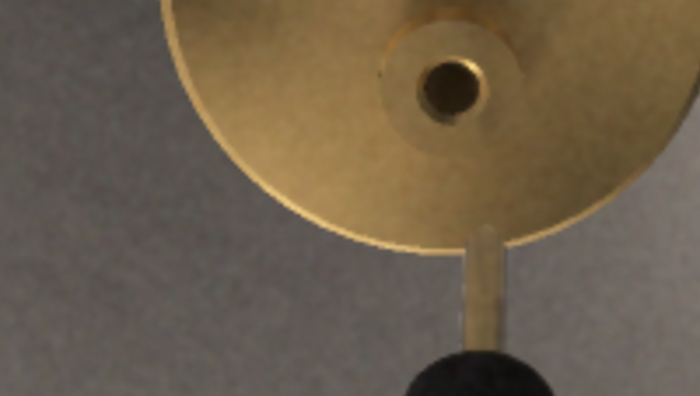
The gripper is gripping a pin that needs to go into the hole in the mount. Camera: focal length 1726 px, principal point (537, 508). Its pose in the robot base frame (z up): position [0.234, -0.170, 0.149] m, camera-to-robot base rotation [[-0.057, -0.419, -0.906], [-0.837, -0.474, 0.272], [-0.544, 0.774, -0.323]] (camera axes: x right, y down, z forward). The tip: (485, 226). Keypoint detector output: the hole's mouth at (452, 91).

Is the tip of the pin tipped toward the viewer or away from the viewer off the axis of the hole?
away
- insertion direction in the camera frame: [-0.05, -0.57, 0.82]
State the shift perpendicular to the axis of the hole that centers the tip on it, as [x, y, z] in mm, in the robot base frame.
[8.5, 4.7, -2.6]
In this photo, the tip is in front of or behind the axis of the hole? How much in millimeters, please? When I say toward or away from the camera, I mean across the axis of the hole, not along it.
10 mm behind
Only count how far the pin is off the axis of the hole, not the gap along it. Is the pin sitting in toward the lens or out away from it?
out
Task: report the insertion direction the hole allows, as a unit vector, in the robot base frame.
[-0.50, 0.54, -0.68]
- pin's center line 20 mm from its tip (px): (483, 308)
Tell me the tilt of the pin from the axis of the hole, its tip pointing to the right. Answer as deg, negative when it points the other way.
2
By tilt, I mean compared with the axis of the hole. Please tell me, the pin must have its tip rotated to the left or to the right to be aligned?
To the left.
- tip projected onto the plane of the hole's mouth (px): (482, 178)
